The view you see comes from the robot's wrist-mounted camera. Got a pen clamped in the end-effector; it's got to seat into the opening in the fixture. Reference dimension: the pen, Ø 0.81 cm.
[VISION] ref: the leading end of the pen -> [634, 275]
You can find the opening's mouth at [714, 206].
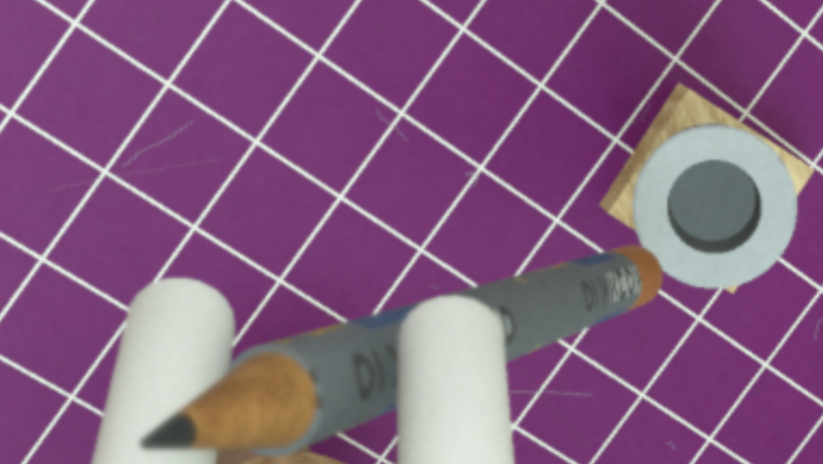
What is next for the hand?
Swing the pen's back end 11° right, pivoting on its leading end. Move the pen 11 mm right and 9 mm up in the image. Then slide it straight in.
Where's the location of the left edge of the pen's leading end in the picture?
[611, 274]
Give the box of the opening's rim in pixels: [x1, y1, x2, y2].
[667, 159, 761, 253]
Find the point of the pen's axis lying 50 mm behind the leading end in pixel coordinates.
[528, 311]
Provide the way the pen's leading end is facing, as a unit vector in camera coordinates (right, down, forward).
[0.28, -0.03, 0.96]
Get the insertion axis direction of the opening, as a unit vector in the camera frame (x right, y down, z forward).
[0.09, -0.03, 1.00]
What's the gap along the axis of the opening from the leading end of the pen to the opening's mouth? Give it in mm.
Hard to tell when looking along the axis: probably 0 to 23 mm. A side view would help.
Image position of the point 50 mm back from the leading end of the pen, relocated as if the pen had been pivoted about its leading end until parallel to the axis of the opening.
[619, 316]
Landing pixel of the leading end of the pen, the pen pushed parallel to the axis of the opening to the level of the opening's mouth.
[635, 270]
